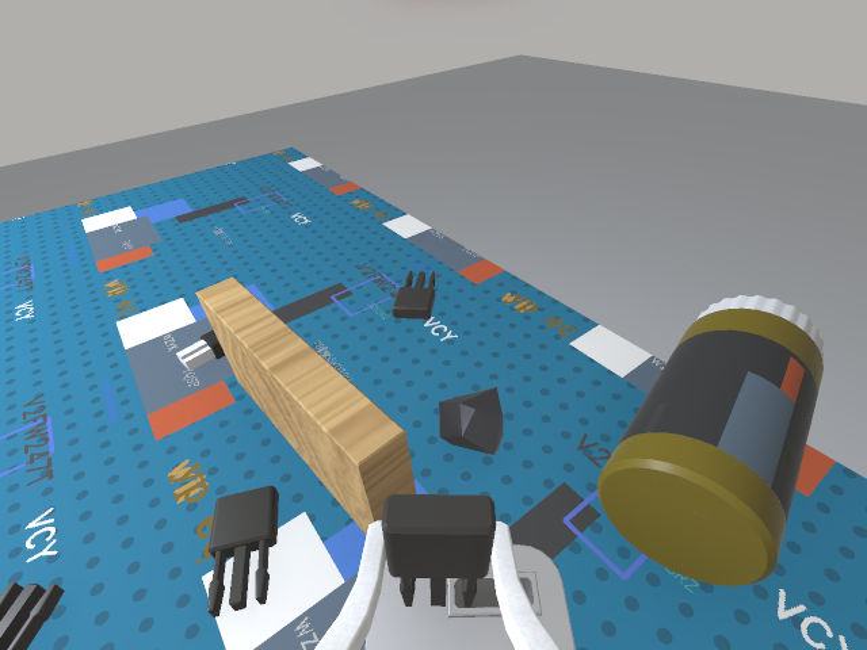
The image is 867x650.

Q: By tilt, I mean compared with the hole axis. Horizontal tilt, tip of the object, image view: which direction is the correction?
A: Right
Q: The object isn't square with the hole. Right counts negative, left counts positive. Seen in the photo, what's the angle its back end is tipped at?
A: -4°
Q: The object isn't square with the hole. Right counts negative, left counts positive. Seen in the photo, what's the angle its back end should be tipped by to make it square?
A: 4°
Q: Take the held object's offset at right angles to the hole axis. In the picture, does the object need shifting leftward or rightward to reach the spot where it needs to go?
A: It needs shifting rightward.
